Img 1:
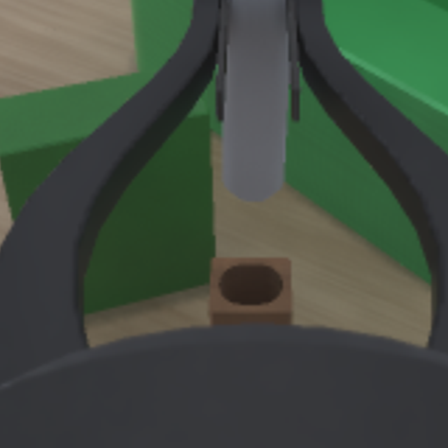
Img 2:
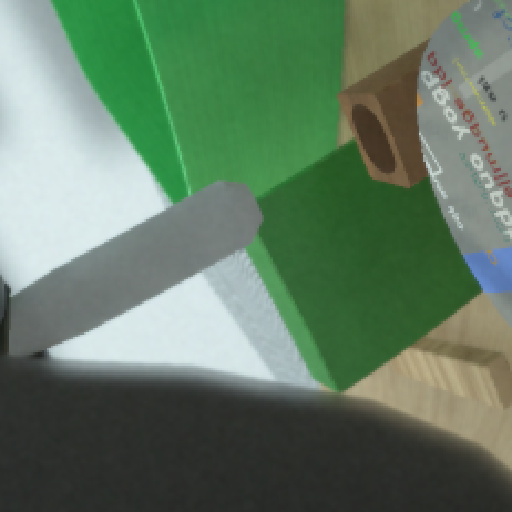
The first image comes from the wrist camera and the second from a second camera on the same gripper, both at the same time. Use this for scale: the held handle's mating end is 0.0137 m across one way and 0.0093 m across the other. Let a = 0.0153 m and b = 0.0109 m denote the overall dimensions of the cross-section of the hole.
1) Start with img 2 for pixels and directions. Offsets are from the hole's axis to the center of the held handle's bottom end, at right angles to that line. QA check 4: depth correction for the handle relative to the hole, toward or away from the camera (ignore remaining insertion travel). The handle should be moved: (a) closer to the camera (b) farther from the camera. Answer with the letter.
a

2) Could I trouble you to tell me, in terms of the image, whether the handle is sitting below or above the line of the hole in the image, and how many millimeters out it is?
Above, 2.0 mm

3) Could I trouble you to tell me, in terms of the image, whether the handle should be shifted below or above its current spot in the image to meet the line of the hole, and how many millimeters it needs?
Below, 2.0 mm

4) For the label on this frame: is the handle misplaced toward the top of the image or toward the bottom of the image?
Top
